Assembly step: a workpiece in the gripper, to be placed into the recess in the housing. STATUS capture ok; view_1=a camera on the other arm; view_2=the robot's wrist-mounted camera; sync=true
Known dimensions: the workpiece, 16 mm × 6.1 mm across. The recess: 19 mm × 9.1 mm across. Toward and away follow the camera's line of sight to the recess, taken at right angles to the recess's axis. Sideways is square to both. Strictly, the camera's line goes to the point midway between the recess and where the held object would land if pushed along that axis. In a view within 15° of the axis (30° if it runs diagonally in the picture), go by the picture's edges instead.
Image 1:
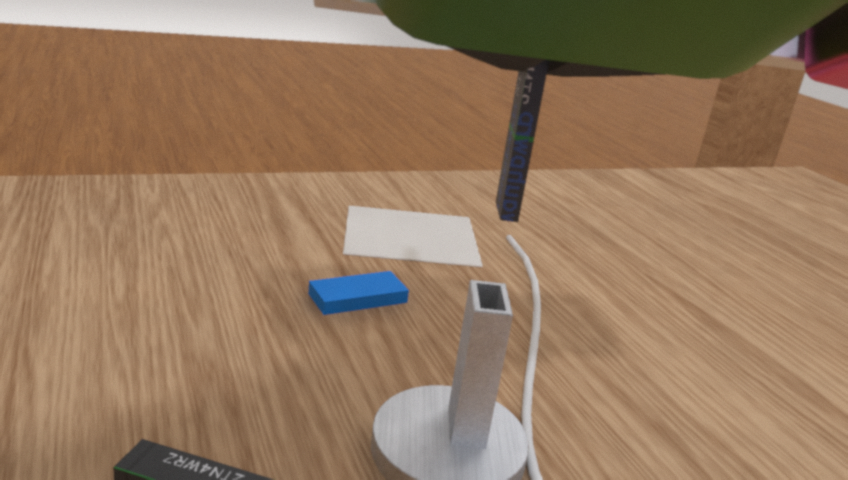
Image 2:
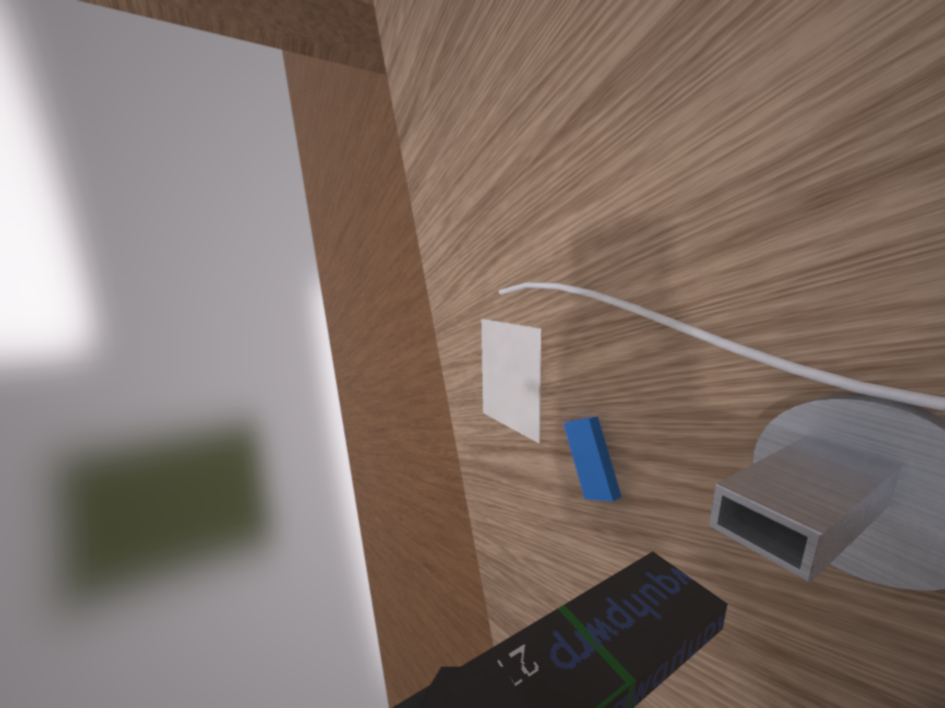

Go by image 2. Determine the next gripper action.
It's lined up and straight, so guide it straight in.
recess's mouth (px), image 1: (490, 296)
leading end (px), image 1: (506, 212)
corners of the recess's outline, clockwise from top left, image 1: (476, 282), (500, 285), (506, 311), (480, 308)
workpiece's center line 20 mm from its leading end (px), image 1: (516, 156)
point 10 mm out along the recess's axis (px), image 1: (495, 271)
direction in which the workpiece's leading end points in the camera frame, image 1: [-0.12, 0.91, 0.41]
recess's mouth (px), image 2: (758, 529)
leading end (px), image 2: (686, 586)
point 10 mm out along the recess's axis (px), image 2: (738, 544)
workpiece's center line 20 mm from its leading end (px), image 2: (623, 632)
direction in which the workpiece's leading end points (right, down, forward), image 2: [0.86, -0.12, 0.50]
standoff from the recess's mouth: 3.3 cm
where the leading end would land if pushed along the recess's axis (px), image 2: (761, 532)
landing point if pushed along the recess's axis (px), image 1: (490, 297)
